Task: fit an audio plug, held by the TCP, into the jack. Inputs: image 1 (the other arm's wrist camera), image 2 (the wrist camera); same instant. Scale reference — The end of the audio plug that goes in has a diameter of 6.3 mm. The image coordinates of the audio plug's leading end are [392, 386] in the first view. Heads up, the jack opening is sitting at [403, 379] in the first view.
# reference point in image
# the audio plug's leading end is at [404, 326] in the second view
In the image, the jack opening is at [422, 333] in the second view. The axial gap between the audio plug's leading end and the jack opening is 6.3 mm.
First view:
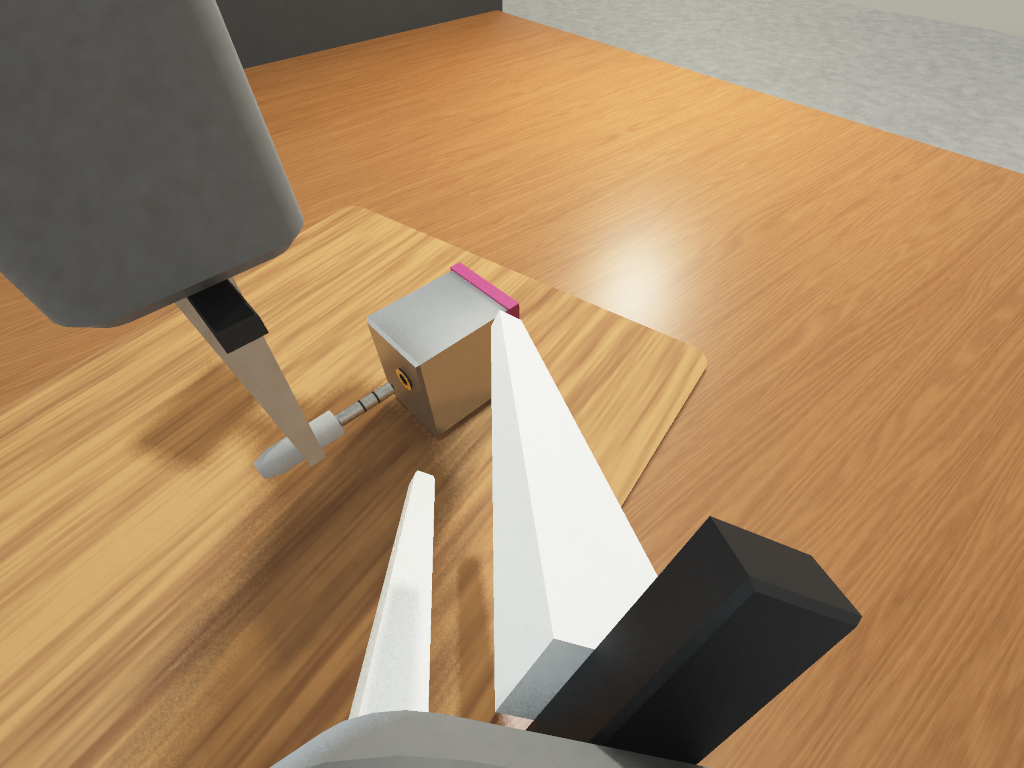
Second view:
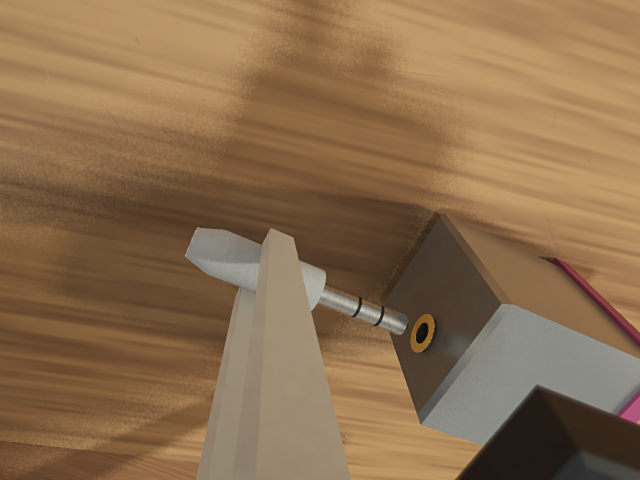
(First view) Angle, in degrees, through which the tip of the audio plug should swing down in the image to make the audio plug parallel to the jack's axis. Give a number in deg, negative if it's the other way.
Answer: 0.1
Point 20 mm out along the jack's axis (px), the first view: [367, 402]
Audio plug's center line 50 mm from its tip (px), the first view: [296, 447]
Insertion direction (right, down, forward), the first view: [0.74, -0.53, 0.42]
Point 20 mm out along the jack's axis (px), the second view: [365, 311]
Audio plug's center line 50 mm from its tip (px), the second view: [250, 265]
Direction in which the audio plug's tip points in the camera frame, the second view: [0.88, 0.38, 0.27]
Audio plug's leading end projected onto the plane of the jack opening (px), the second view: [422, 332]
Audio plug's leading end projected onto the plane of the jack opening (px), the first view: [403, 379]
